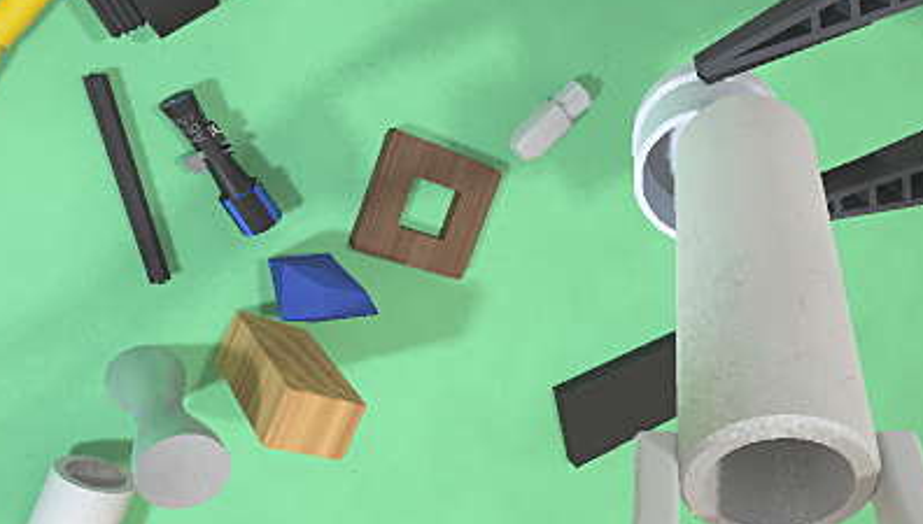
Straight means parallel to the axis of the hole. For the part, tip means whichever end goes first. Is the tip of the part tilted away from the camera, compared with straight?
No
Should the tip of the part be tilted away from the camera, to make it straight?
Yes
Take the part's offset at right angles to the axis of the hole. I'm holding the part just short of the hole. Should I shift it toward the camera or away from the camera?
I should shift it away from the camera.
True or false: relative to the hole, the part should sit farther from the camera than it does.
True
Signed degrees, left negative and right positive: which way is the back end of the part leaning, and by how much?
+2°
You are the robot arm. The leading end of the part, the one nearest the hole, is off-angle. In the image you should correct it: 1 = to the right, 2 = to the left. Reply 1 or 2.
1
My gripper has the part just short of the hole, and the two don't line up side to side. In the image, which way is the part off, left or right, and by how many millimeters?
Right, 8.0 mm
